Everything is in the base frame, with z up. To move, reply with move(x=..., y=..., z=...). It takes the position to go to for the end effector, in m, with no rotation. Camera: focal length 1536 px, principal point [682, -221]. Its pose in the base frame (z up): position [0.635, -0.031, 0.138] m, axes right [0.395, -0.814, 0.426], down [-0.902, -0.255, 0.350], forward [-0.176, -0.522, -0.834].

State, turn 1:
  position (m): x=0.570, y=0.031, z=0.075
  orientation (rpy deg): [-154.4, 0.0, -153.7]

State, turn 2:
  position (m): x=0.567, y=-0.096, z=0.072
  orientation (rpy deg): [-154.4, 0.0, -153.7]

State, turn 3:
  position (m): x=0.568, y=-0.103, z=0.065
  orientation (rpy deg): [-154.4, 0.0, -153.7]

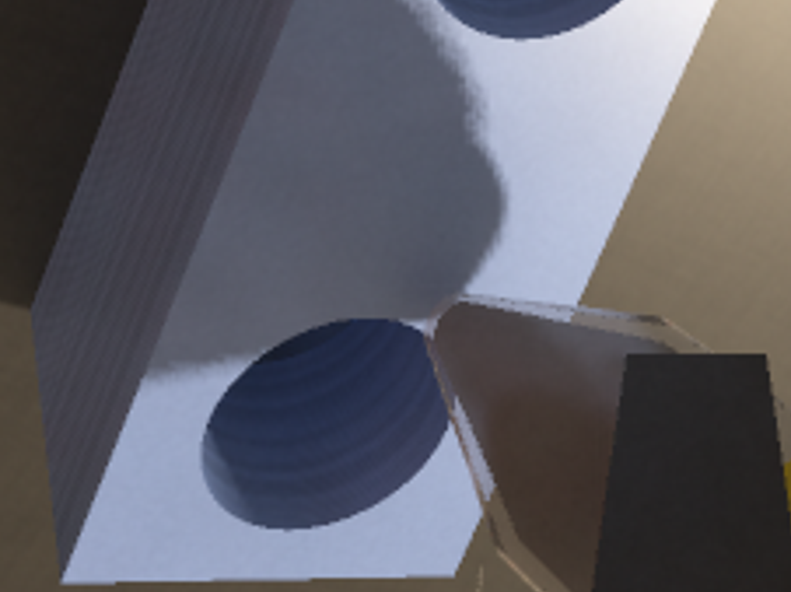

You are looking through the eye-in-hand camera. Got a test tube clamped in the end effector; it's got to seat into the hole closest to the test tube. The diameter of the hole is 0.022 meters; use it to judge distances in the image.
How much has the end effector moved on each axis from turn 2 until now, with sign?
x=0.001, y=-0.007, z=-0.007

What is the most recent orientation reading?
[-154.4, 0.0, -153.7]
